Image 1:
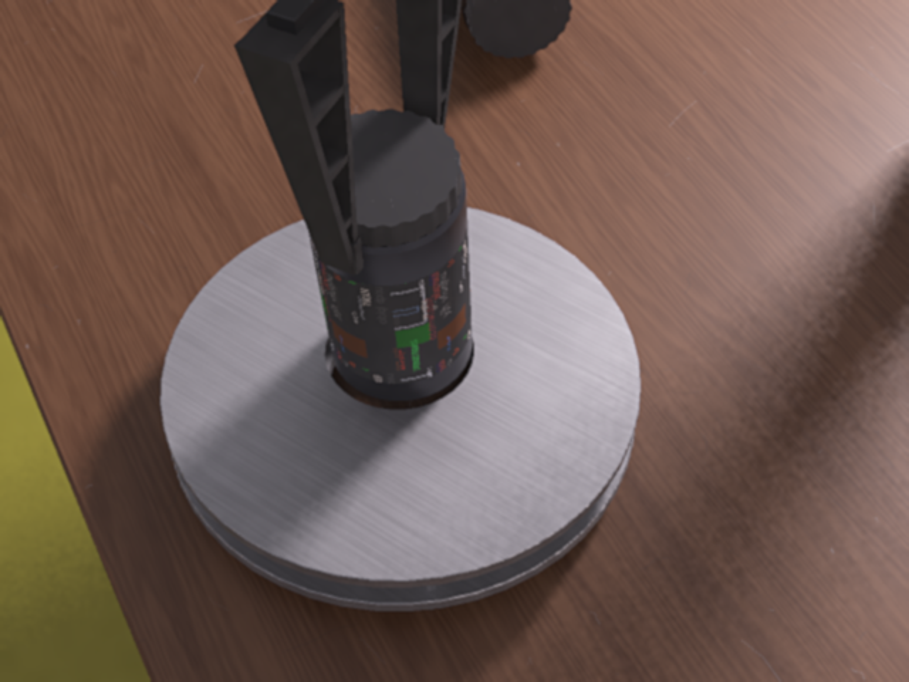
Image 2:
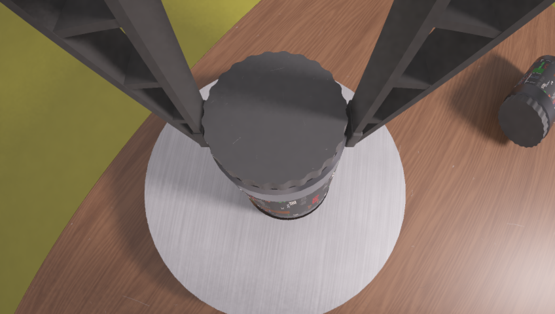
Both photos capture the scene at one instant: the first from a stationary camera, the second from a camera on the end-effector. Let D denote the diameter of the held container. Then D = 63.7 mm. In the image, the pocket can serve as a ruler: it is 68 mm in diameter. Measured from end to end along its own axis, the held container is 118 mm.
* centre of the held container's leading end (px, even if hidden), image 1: (402, 343)
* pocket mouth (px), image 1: (399, 349)
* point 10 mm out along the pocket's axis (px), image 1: (398, 335)
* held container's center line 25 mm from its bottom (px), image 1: (398, 311)
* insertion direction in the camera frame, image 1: [0.00, 0.64, 0.77]
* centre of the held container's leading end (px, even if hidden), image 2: (288, 176)
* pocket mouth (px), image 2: (287, 176)
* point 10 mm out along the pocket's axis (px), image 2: (287, 173)
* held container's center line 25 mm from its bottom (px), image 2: (286, 168)
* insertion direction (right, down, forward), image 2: [0.00, 0.29, 0.96]
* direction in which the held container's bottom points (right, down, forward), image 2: [0.08, 0.28, 0.96]
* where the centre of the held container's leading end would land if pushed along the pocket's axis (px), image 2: (288, 177)
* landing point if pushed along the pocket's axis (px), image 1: (402, 349)
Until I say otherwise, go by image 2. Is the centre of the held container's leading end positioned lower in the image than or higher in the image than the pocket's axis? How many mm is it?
0.9 mm lower
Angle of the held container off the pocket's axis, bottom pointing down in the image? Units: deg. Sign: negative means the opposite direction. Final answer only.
0
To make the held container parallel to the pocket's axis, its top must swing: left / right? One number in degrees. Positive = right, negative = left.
5
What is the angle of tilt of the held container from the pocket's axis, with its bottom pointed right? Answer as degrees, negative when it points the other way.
5
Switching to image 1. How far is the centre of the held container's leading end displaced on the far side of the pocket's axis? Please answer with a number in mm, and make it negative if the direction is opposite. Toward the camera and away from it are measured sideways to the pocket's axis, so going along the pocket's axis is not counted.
0.2
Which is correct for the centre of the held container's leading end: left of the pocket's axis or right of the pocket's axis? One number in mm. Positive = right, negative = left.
1.2
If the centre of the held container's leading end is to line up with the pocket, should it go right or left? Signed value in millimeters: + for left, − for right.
1.2
